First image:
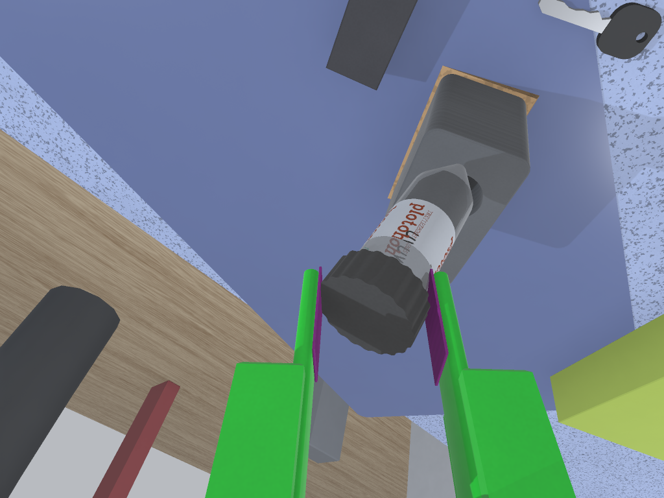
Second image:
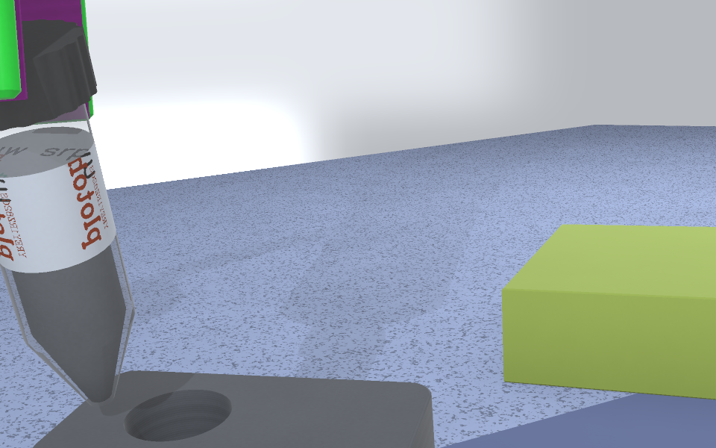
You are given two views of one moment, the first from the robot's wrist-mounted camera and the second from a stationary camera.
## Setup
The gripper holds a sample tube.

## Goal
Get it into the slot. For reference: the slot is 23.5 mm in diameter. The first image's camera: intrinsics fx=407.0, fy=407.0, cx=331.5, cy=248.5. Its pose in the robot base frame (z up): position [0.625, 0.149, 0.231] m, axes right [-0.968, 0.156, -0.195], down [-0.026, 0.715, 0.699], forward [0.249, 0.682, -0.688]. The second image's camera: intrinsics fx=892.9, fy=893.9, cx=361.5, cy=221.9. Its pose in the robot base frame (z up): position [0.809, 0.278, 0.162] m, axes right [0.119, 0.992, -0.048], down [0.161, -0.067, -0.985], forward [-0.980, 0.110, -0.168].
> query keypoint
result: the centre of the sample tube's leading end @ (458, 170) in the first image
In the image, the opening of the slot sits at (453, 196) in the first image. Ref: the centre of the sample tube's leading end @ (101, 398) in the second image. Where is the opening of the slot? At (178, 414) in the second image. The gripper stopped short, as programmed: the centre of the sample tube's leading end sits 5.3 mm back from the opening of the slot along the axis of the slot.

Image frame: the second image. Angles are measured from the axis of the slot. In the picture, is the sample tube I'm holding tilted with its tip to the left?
No
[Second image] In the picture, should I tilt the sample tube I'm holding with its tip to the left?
Yes
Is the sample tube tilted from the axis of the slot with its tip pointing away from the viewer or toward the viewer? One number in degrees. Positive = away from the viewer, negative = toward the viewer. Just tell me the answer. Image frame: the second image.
+12.3
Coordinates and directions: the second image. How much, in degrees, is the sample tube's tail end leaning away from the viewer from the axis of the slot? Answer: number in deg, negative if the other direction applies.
-12.3
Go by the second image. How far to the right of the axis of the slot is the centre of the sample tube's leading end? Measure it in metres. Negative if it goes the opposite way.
-0.015
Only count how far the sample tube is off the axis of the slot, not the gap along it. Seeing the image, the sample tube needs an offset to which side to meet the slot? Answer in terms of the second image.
The right
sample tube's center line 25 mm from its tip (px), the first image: (435, 205)
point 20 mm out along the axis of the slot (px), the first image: (448, 227)
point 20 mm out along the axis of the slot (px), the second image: (166, 329)
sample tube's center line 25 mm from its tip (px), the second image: (74, 302)
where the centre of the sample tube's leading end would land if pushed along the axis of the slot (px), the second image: (105, 419)
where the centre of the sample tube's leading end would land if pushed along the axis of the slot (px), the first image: (459, 163)
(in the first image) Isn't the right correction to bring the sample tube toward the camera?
No
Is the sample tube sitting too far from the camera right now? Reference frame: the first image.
No
